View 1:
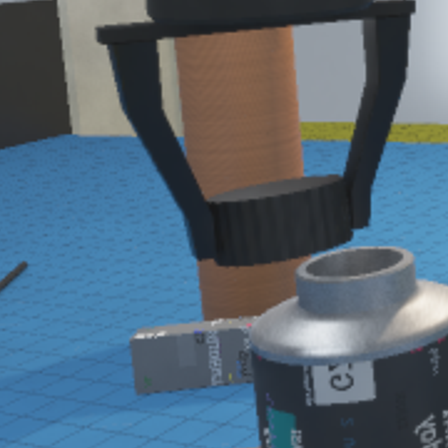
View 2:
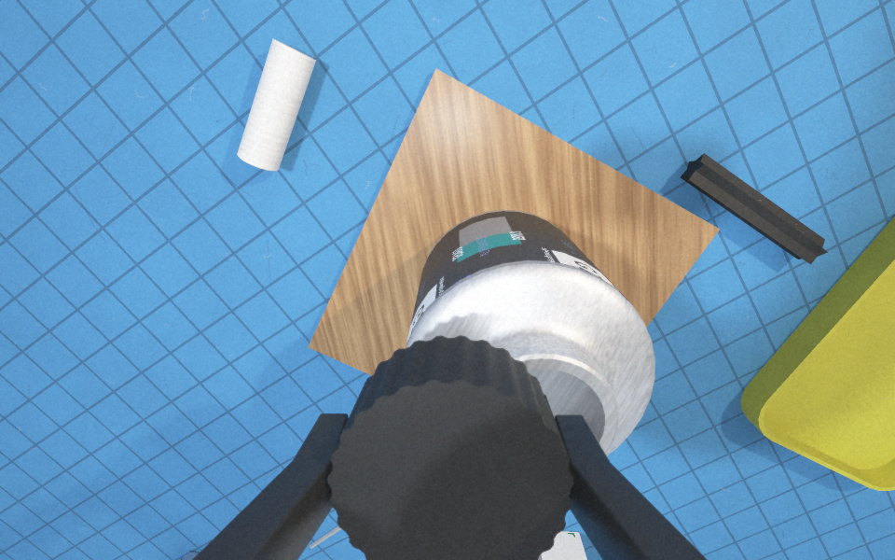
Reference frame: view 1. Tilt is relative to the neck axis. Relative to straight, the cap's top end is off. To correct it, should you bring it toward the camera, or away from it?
toward

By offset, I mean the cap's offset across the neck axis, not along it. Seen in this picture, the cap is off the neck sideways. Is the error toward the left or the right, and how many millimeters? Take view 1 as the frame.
Toward the left, 26.2 mm

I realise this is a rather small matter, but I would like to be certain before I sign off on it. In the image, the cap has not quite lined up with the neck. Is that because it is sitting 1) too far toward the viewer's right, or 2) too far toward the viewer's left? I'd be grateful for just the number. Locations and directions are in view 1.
2

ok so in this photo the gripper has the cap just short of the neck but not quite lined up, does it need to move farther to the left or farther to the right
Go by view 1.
farther to the right

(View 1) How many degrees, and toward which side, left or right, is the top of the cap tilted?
3 degrees, left

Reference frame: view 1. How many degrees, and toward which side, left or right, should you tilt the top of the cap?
3 degrees, right
